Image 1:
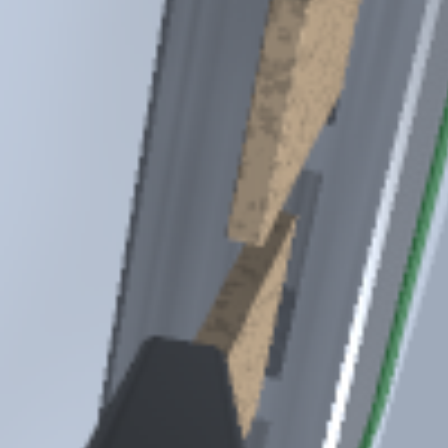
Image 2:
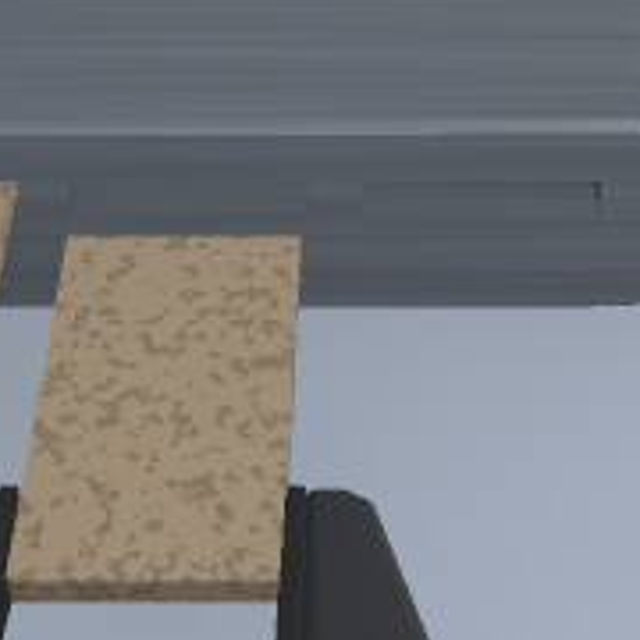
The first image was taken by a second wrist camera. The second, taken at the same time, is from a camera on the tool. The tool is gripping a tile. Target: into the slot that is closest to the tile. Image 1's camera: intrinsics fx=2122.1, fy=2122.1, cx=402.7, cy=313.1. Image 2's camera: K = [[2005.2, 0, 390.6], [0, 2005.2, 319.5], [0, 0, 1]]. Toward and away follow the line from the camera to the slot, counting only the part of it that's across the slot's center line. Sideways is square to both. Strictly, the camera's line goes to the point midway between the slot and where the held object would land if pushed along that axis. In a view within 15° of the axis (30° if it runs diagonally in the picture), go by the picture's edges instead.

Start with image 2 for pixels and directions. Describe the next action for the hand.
It's lined up and straight, so guide it straight in.
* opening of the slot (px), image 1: (277, 273)
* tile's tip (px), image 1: (260, 311)
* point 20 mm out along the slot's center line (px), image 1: (214, 407)
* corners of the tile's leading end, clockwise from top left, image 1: (264, 204), (297, 214), (256, 411), (225, 403)
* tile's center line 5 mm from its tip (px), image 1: (244, 344)
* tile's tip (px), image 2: (185, 247)
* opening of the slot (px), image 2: (189, 200)
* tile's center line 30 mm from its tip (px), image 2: (152, 530)
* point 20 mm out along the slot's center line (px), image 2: (170, 369)
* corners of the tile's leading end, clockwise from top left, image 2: (68, 234), (299, 234), (300, 259), (71, 259)
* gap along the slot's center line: 6.0 mm
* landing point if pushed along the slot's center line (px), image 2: (190, 199)
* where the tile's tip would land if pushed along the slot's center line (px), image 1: (278, 274)
